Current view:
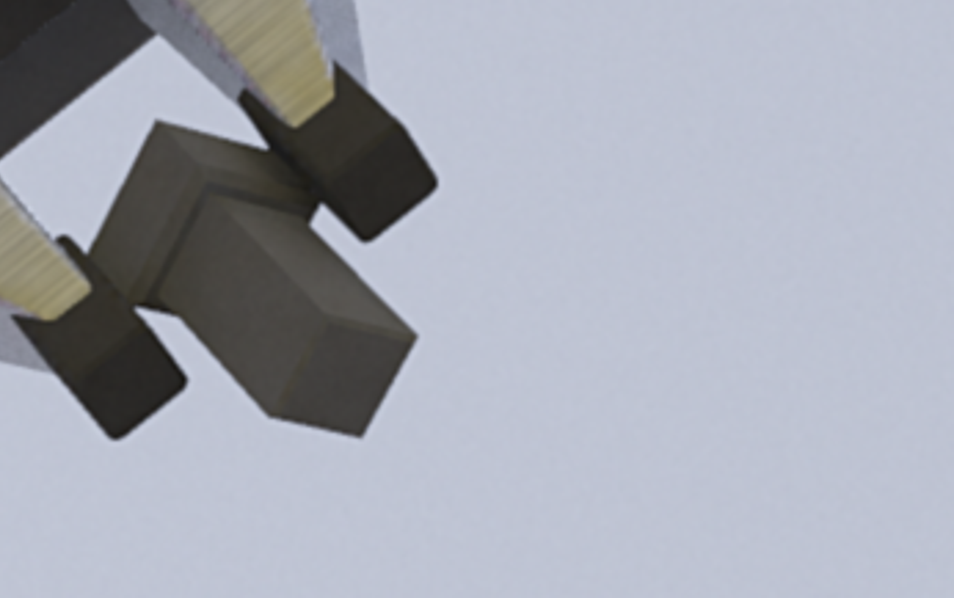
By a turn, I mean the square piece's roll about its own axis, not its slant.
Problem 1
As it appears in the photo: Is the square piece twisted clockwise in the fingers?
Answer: No
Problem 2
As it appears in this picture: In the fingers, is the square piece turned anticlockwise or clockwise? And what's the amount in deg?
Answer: 31° anticlockwise
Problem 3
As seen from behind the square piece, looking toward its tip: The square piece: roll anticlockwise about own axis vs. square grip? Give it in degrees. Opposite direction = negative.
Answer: -31
